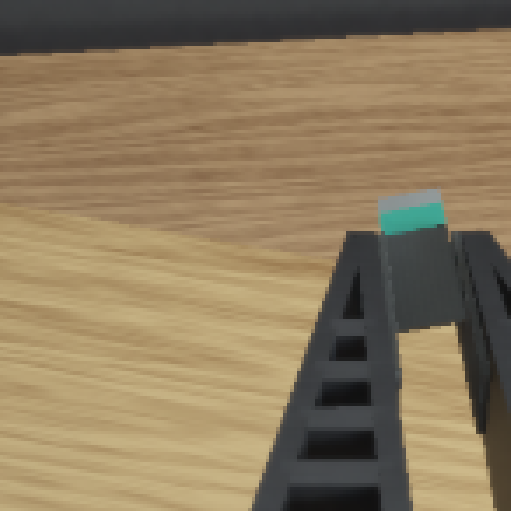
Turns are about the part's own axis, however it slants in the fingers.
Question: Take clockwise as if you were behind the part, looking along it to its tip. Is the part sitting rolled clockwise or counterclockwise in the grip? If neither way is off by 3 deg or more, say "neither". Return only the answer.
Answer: Counterclockwise
